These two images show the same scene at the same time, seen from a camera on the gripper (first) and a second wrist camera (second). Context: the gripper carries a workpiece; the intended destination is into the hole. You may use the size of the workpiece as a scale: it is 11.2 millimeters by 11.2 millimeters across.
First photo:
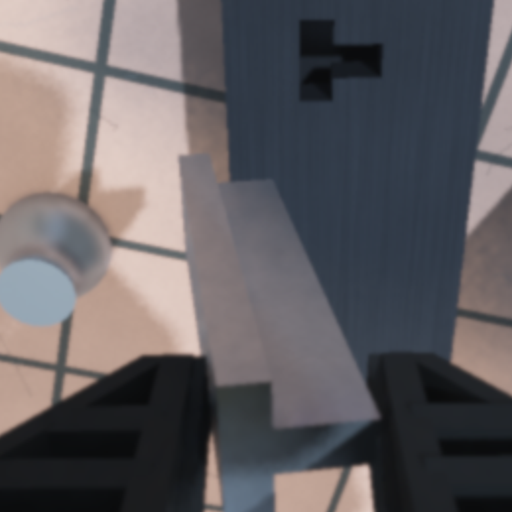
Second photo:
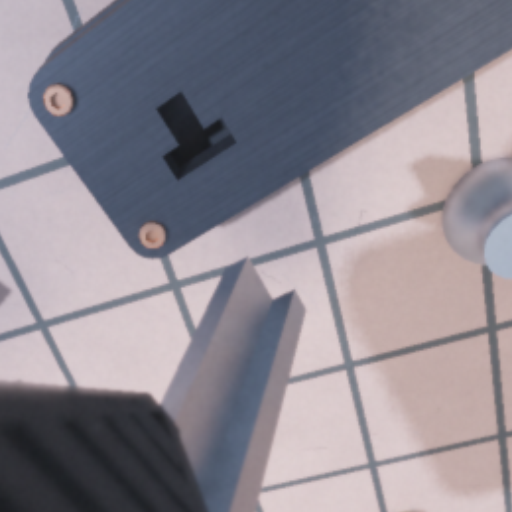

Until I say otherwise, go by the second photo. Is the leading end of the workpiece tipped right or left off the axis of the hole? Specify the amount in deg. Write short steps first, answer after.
Leading end at [255, 293]
30 mm back along its center line: [213, 403]
If it were straight, that would be at [268, 414]
The difference has a component of 55.1 px left
At about 8.56 px/mm, that's 55.1 / 8.56 = 6.4 mm
Its back end leans asin(6.4 / 30) = 12° that way, so its leading end points right
Answer: right, 12°
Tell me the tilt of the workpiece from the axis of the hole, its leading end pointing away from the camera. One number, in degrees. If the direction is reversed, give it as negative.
3
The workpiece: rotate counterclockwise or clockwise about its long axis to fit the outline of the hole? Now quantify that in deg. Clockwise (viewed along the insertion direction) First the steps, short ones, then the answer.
Across its leading end, its midline runs from [236, 261] to [273, 324]
Matched to the hole, that would run from [236, 261] to [273, 324]
So it's rolled about 0°
Answer: 0°
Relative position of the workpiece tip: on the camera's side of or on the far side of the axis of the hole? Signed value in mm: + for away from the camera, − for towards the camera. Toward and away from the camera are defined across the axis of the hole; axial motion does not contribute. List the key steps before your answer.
The second photo: leading end at [255, 293], hole at [188, 131]
The first photo: leading end at [227, 197], hole at [340, 61]
Let g be the gap along the axis, d the offset away from the second photo's camera, and s the offset to the right in the second photo
s ≈ 9.9 mm
In the second photo it looks 21.6 mm out along the axis: 0.28 g + 0.95 d - 0.12 s = 21.6
In the first photo it looks 13.5 mm out along the axis: 0.35 g - 0.58 d + 0.74 s = 13.5
Solving: g = 38.6 mm, d = 12.6 mm
Answer: 12.6
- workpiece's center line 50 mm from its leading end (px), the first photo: [287, 403]
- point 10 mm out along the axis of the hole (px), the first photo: [344, 86]
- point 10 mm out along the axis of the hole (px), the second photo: [186, 149]
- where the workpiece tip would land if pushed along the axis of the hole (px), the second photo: [244, 196]
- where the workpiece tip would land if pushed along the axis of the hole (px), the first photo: [238, 79]
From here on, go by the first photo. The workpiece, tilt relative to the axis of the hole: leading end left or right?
left
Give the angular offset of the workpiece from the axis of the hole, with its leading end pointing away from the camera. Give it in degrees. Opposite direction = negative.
10
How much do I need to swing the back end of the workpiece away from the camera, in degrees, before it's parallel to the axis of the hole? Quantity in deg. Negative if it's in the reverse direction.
10
